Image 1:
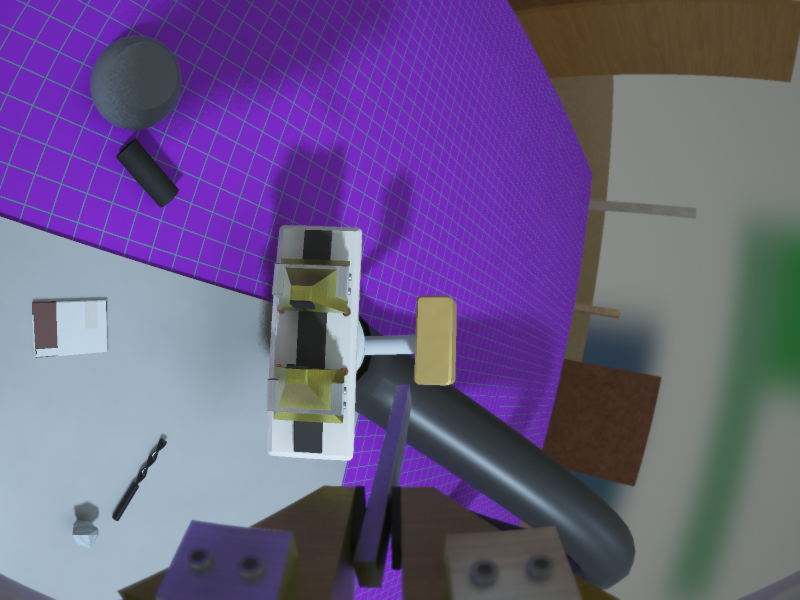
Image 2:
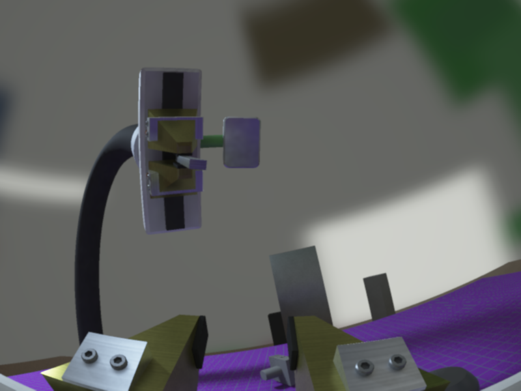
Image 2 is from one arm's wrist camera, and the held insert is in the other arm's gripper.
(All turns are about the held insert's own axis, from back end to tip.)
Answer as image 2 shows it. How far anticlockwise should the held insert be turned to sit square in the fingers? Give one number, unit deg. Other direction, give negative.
7
